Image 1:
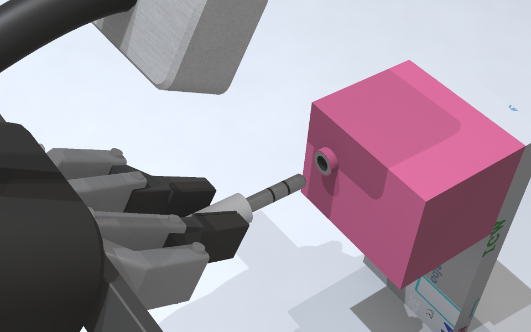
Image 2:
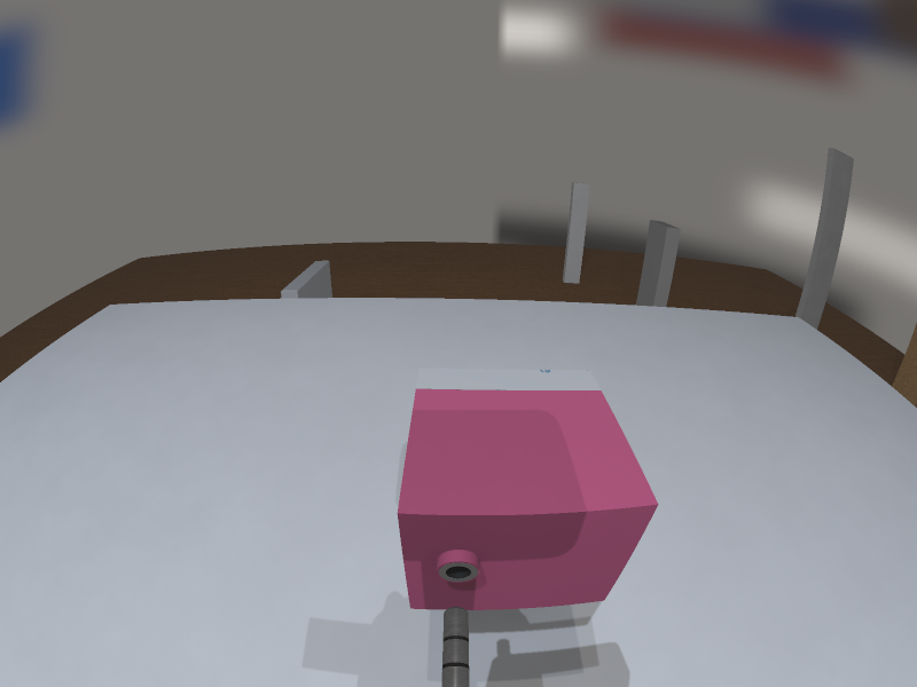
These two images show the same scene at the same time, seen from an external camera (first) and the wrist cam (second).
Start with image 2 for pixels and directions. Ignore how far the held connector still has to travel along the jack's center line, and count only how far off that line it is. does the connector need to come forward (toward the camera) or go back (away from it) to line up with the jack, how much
forward, 5.0 mm
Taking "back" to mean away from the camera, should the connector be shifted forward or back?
forward
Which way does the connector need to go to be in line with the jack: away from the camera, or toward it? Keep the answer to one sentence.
It needs to go toward the camera.
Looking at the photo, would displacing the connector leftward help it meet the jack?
No
